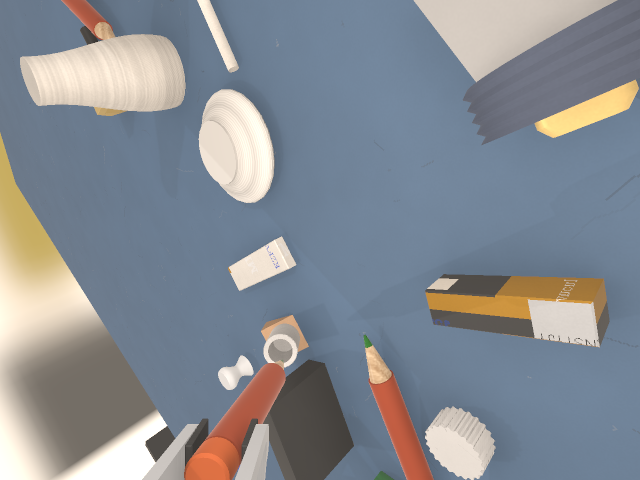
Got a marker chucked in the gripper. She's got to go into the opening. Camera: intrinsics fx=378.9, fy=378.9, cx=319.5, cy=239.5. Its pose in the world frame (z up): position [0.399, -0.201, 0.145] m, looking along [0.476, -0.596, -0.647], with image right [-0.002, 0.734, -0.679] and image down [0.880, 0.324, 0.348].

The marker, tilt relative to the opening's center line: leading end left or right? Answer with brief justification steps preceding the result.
Leading end at (282, 360)
50 mm back along its center line: (260, 394)
If it were straight, that would be at (272, 393)
The difference has a component of 11.0 px left
At about 2.07 px/mm, that's 11.0 / 2.07 = 5.3 mm
Its tail end leans asin(5.3 / 50) = 6° that way, so its leading end points right
Final answer: right
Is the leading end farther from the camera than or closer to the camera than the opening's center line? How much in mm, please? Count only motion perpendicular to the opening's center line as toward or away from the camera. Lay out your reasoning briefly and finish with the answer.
Leading end at (282, 360), opening at (280, 351)
Gap along the axis ≈ 10.2 mm
Pushed straight in, it lands at (284, 355)
Its miss has a component of 3.1 px farther from the camera
Scale that way ≈ 1.56 px/mm
Offset = 3.1 / 1.56 = 2.0 mm
Final answer: farther, 2.0 mm
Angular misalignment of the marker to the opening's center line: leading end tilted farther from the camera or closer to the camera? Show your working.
Leading end at (282, 360)
50 mm back along its center line: (260, 394)
If it were straight, that would be at (272, 393)
The difference has a component of 4.5 px farther from the camera
At about 2.07 px/mm, that's 4.5 / 2.07 = 2.2 mm
Its tail end leans asin(2.2 / 50) = 3° that way, so its leading end points closer to the camera
Final answer: closer
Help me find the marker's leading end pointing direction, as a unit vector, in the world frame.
[0.47, -0.51, -0.72]
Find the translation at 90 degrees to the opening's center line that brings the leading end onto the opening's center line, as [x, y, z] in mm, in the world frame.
[-2.5, -2.7, 0.6]
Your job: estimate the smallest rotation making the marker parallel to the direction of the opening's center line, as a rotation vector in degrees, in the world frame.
[-6, -2, -2]
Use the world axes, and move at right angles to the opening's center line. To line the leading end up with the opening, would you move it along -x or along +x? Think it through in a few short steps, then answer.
Move right ≈ -3.2 mm, along [0.28, 0.80, -0.53]
Move farther from the camera ≈ -2.0 mm, along [0.84, 0.08, 0.54]
x: -3.2 × 0.28 + -2.0 × 0.84 = -2.6 mm
Final answer: -x
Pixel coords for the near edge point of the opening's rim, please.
(284, 339)
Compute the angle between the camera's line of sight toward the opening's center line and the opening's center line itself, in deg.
17 degrees
